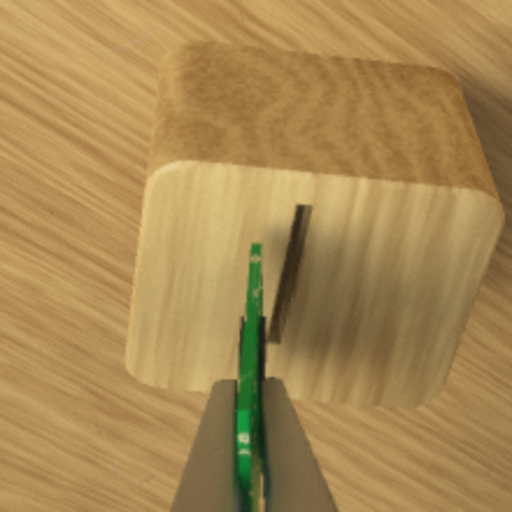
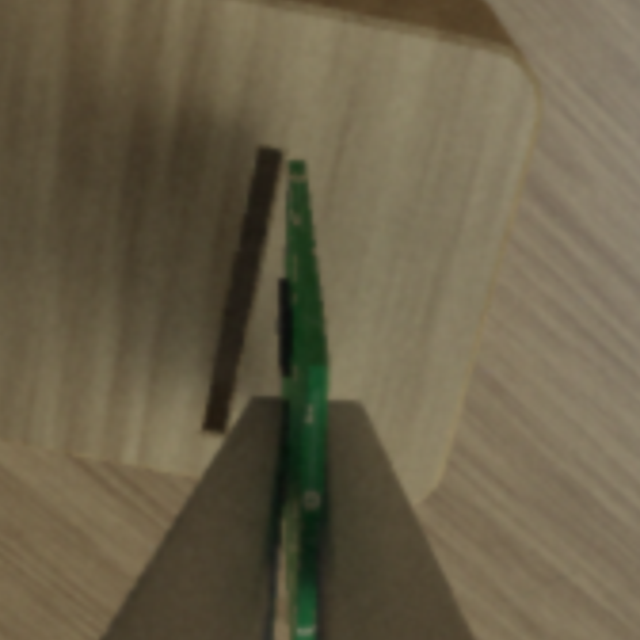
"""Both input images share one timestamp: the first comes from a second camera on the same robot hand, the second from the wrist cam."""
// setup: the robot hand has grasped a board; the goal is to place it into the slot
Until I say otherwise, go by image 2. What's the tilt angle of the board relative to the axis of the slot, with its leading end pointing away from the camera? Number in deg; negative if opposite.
-9
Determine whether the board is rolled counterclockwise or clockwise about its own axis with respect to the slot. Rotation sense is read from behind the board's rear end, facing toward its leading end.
counterclockwise
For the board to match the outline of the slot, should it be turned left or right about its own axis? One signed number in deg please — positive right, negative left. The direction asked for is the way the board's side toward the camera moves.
10
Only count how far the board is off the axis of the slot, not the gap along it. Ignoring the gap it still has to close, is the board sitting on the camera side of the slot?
Yes
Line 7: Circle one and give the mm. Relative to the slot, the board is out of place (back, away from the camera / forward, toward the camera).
Forward, toward the camera, 2.7 mm
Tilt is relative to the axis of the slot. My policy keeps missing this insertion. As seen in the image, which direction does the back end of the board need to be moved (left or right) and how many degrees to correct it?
Left, 4 degrees
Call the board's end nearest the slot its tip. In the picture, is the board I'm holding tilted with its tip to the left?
Yes
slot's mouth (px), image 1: (288, 279)
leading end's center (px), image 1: (258, 324)
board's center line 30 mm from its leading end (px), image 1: (247, 488)
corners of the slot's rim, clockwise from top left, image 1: (297, 205), (313, 207), (280, 346), (266, 344)
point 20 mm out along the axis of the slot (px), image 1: (295, 386)
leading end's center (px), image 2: (290, 305)
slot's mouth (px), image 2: (240, 297)
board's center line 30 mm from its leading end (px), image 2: (307, 514)
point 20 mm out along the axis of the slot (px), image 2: (227, 386)
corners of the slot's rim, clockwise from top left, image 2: (258, 146), (283, 151), (224, 436), (201, 431)
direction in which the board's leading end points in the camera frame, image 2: [-0.02, -0.49, 0.87]
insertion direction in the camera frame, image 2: [0.05, -0.34, 0.94]
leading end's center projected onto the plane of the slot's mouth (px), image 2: (292, 278)
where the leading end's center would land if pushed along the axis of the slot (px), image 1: (257, 290)
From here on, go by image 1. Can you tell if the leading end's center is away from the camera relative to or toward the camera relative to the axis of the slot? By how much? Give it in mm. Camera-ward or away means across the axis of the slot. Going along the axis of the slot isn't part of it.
away, 2.2 mm
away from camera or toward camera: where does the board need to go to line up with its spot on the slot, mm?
toward camera, 2.2 mm
